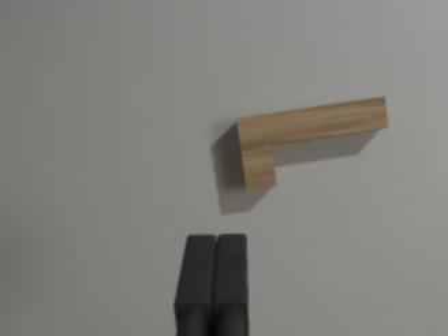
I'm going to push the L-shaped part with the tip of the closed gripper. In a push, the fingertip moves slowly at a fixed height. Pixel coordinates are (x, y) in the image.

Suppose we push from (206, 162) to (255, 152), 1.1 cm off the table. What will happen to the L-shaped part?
It slides along with almost no turn.
